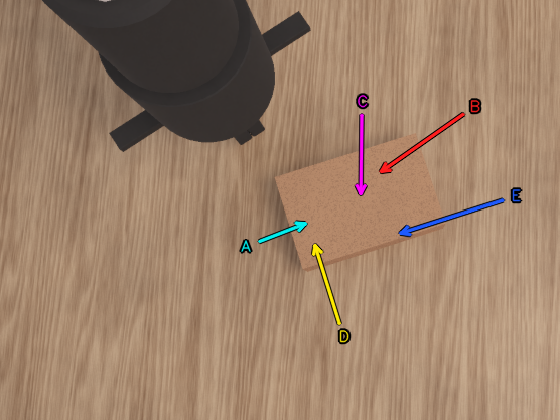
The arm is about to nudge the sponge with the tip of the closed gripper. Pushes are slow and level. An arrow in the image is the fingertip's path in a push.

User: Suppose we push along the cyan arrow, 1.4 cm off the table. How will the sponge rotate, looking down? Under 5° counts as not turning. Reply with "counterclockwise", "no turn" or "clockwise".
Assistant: no turn

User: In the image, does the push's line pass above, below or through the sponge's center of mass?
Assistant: Through it

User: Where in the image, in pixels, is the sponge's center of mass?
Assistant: (360, 203)

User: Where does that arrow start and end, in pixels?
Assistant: From (259, 241) to (305, 223)
